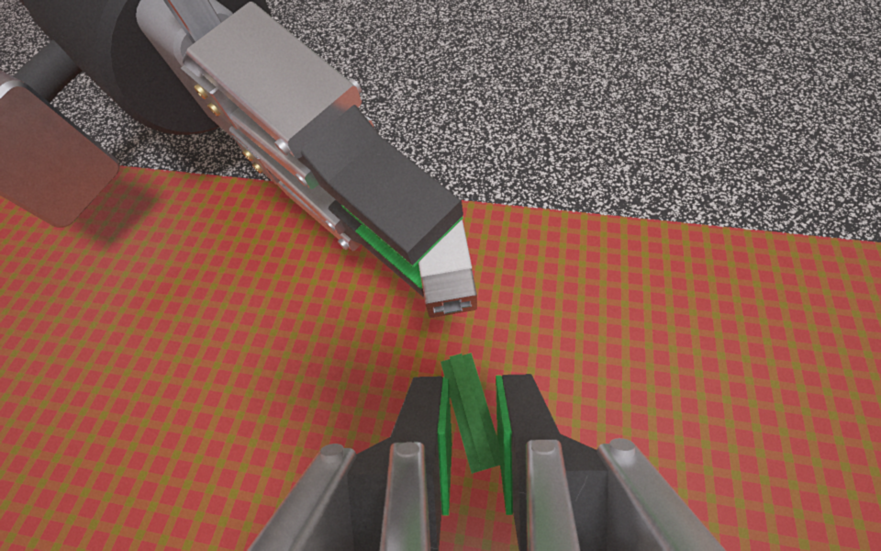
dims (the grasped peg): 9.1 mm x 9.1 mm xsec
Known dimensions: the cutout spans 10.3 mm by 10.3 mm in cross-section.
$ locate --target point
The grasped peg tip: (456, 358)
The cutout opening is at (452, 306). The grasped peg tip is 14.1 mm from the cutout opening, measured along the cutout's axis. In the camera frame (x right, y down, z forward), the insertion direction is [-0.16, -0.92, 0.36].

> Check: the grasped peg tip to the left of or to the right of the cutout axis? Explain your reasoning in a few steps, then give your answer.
Tip at (456, 358), cutout at (452, 306)
Gap along the axis ≈ 14.1 mm
Pushed straight in, it lands at (447, 311)
Its miss has a component of 5.2 px to the left
Scale that way ≈ 3.46 px/mm
Offset = 5.2 / 3.46 = 1.5 mm
Final answer: Left
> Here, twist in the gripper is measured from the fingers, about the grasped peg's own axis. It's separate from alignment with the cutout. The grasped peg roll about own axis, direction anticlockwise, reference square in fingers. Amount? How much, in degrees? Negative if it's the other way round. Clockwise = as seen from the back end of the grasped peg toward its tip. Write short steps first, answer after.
Across its tip, its midline runs from (440, 362) to (471, 353)
Square in the fingers, that would run from (440, 362) to (471, 353)
So it's rolled about 0°
Final answer: 0
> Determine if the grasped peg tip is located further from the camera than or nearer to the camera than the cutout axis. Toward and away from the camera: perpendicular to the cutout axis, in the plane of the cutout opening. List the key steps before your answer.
Tip at (456, 358), cutout at (452, 306)
Gap along the axis ≈ 14.1 mm
Pushed straight in, it lands at (447, 311)
Its miss has a component of 3.2 px further from the camera
Scale that way ≈ 1.03 px/mm
Offset = 3.2 / 1.03 = 3.1 mm
Final answer: Further
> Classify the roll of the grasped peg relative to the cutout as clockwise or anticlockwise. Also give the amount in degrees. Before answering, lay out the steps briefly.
Across its tip, its midline runs from (440, 362) to (471, 353)
Matched to the cutout, that would run from (440, 362) to (471, 353)
So it's rolled about 0°
Final answer: 0°
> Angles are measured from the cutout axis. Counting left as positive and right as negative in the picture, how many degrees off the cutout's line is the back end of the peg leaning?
-6°
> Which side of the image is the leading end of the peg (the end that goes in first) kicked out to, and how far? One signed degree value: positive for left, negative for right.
6°
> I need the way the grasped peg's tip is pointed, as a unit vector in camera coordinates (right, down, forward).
[-0.27, -0.89, 0.37]
